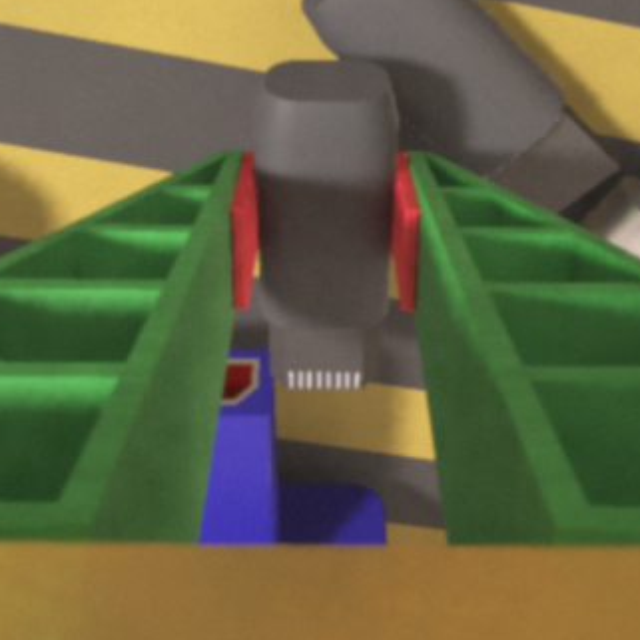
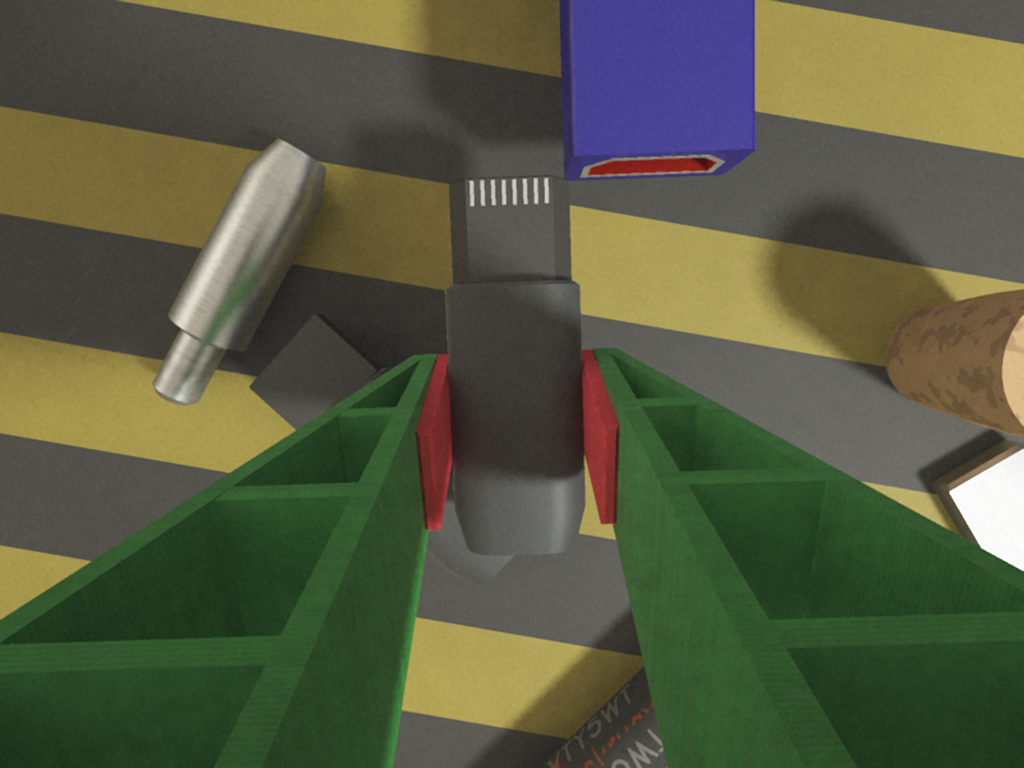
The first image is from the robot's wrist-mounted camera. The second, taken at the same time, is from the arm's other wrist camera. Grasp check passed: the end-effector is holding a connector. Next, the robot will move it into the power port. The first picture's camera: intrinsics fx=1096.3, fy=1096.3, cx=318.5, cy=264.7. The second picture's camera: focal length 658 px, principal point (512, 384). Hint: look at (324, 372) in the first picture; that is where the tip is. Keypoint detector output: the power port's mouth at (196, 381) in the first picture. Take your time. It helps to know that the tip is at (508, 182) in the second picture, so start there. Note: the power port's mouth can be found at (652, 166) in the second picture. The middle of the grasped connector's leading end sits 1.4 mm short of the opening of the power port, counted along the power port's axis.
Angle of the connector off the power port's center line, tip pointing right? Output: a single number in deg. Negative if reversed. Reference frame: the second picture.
0
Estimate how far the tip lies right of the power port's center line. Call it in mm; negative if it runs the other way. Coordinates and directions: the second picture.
-21.3
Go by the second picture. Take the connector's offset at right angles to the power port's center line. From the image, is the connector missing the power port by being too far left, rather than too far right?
Yes
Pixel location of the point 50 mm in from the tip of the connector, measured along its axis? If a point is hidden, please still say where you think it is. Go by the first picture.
(325, 112)
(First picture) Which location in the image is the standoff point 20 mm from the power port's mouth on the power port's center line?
(188, 289)
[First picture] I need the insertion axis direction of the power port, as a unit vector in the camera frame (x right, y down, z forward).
[0.00, 0.78, 0.62]
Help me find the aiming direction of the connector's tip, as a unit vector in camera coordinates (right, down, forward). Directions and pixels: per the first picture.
[0.00, 0.78, 0.62]
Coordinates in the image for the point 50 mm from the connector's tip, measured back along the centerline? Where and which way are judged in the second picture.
(520, 509)
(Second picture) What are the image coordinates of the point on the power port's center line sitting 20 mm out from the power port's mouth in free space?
(654, 302)
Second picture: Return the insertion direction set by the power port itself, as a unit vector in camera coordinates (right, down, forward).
[-0.03, -1.00, -0.09]
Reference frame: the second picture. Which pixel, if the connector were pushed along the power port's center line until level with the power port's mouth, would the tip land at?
(508, 173)
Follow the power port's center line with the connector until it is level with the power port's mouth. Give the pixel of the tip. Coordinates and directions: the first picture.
(324, 378)
